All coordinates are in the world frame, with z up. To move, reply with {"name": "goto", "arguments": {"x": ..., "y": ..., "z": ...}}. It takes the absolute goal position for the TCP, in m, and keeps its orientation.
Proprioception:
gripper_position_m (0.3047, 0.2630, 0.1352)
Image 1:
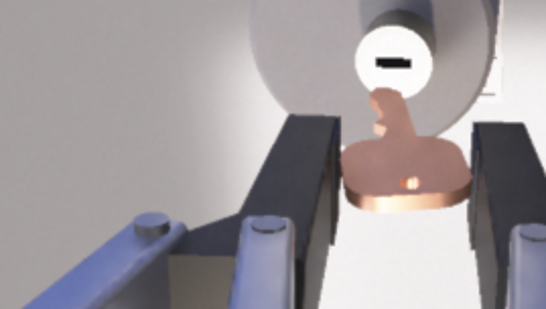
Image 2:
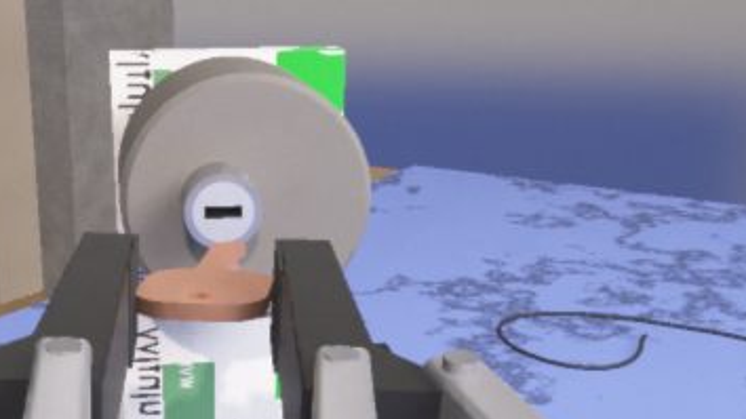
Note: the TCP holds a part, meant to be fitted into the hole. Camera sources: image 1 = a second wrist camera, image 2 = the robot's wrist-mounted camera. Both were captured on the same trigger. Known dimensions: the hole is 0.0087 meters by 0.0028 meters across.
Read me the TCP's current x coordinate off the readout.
0.3047 m
